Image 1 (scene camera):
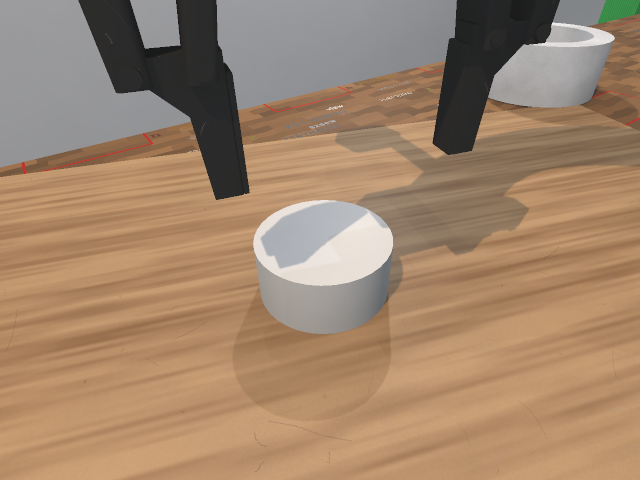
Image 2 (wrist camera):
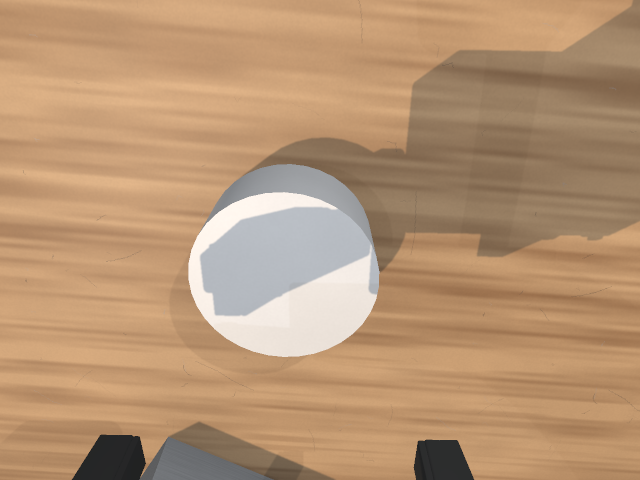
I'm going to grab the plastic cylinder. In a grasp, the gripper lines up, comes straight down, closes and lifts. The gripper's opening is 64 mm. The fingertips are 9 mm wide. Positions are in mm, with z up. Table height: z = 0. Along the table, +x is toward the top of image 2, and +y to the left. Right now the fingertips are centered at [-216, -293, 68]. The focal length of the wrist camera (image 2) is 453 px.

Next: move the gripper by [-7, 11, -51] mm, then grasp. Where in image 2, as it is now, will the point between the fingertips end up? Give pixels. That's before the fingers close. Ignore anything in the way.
[260, 337]

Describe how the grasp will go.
A finger catches its edge, and pushes it aside.

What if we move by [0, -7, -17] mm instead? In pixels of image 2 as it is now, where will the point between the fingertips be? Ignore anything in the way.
[310, 398]

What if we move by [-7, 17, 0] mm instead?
[209, 469]
